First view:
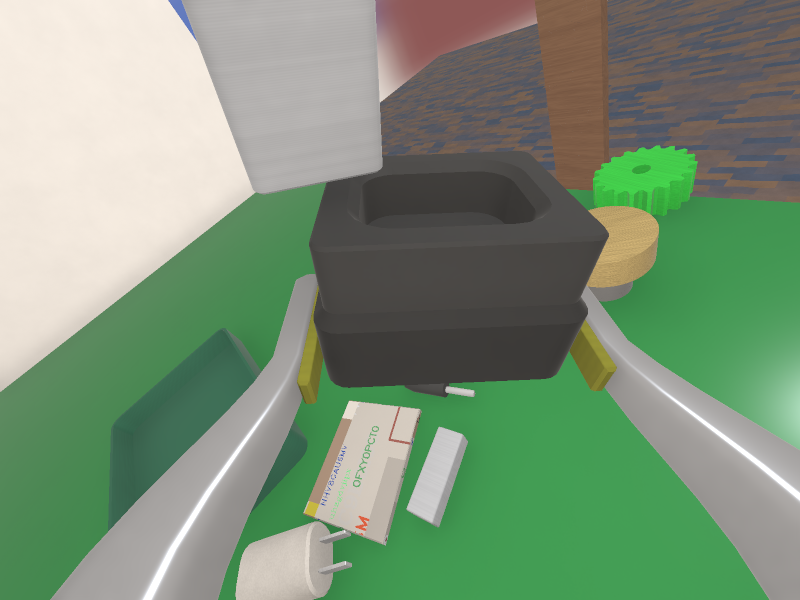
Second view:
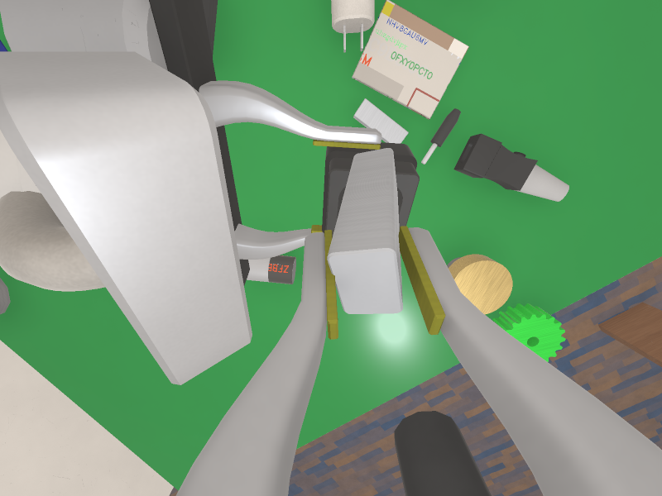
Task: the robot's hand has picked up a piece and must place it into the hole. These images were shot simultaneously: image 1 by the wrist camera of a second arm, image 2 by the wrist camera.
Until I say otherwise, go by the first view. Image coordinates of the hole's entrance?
[442, 187]

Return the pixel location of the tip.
[313, 163]

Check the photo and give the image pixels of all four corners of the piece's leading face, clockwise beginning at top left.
[247, 154], [360, 135], [385, 172], [254, 198]

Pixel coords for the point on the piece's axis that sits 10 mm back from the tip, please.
[293, 66]

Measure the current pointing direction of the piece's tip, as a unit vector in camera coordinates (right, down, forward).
[0.02, 0.64, 0.77]

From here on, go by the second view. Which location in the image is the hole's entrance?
[367, 216]

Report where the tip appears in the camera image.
[376, 176]

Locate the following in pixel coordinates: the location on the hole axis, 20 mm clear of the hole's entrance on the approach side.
[373, 255]

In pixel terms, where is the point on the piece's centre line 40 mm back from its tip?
[368, 270]

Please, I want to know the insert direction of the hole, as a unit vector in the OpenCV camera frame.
[0.03, -0.65, 0.76]

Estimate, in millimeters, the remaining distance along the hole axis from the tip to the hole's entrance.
3.9 mm

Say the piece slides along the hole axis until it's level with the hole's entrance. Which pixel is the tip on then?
[374, 170]

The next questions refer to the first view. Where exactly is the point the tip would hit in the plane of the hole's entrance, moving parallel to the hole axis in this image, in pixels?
[319, 193]

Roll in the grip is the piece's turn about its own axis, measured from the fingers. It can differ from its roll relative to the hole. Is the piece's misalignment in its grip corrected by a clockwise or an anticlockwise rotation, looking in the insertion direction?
Clockwise

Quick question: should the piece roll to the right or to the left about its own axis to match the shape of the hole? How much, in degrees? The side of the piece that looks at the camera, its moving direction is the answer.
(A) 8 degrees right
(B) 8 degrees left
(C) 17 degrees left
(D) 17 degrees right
C

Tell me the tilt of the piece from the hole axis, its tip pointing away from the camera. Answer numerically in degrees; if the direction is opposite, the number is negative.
8
